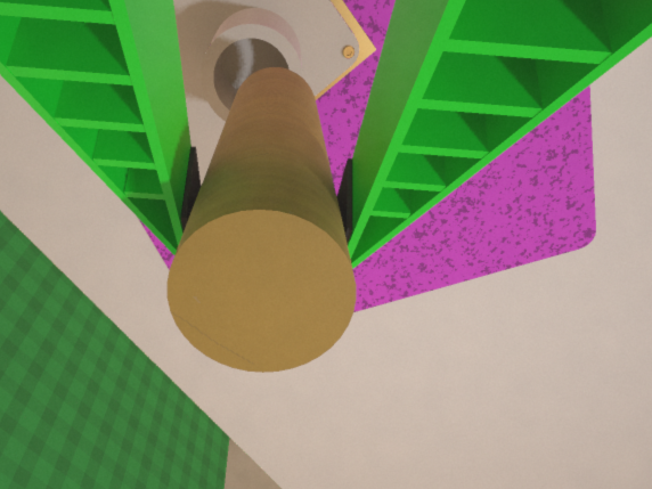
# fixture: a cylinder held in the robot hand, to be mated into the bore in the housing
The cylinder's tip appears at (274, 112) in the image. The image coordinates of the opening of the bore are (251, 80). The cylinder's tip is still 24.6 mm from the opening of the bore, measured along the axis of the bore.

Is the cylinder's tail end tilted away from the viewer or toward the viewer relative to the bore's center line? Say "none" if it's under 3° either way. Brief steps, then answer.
If it were straight, the cylinder would be seen about 18° from end-on
It's seen about 13° from end-on
Its tail end leans 18 - 13 = 5° toward the viewer, so its tip points away from the viewer
Final answer: Toward
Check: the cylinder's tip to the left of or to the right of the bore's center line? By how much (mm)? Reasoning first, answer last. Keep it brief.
Tip at (274, 112), bore at (251, 80)
Gap along the axis ≈ 24.6 mm
Pushed straight in, it lands at (276, 91)
Its miss has a component of 25.3 px to the right
Scale that way ≈ 2.64 px/mm
Offset = 25.3 / 2.64 = 9.6 mm
Final answer: 9.6 mm right
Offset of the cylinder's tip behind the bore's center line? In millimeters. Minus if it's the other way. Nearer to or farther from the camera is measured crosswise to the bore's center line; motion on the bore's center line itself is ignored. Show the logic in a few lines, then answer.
Tip at (274, 112), bore at (251, 80)
Gap along the axis ≈ 24.6 mm
Pushed straight in, it lands at (276, 91)
Its miss has a component of 7.4 px away from the viewer
Scale that way ≈ 2.72 px/mm
Offset = 7.4 / 2.72 = 2.7 mm
Final answer: 2.7
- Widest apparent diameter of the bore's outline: 81 px
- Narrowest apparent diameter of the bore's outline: 76 px
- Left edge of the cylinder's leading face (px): (233, 105)
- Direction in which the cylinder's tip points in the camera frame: [0.02, -0.52, 0.85]
